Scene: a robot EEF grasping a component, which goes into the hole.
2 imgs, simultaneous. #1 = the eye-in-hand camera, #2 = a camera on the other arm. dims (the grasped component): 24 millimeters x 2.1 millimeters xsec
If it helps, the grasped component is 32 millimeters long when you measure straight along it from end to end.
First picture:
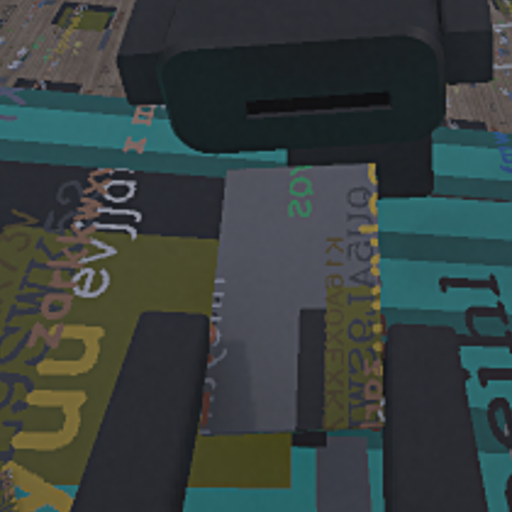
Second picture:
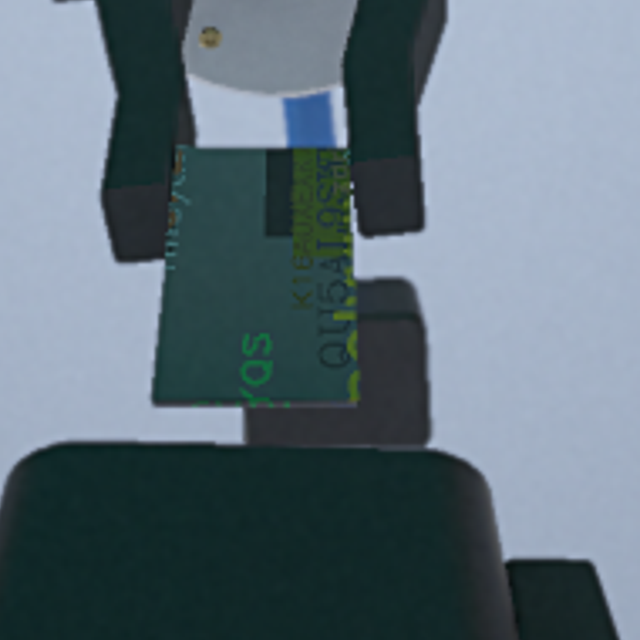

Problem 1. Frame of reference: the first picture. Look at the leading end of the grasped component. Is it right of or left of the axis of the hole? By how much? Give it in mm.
left, 1.8 mm

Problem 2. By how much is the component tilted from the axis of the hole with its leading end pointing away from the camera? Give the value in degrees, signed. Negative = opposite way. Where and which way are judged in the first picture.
-21

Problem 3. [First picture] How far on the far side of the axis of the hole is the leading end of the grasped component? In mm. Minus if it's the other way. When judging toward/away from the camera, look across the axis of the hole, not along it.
1.9

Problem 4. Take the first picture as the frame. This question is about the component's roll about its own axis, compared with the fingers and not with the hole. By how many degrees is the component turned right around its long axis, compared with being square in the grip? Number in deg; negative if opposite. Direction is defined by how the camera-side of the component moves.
-7

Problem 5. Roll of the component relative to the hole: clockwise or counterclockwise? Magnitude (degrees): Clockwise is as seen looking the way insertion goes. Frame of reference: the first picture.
clockwise, 2°

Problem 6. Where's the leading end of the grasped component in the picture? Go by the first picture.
[301, 168]

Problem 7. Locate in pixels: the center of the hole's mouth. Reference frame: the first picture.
[317, 105]

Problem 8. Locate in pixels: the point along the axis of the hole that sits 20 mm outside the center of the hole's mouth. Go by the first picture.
[309, 211]

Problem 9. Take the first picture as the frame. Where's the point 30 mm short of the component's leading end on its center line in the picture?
[293, 411]

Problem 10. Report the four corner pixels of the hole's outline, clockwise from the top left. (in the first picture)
[244, 103], [388, 93], [389, 107], [247, 116]

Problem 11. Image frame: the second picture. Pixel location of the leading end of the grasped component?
[254, 404]

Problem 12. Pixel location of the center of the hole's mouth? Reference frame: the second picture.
[269, 512]

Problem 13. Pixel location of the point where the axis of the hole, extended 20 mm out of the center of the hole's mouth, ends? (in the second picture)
[273, 348]

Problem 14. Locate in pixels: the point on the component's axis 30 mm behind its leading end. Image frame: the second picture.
[262, 163]

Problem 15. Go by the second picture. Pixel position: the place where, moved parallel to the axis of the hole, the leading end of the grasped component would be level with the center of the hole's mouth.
[250, 502]

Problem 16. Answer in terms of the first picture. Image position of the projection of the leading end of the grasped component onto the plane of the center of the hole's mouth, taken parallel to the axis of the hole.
[306, 112]

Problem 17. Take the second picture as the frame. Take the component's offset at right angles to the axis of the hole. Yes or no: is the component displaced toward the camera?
Yes
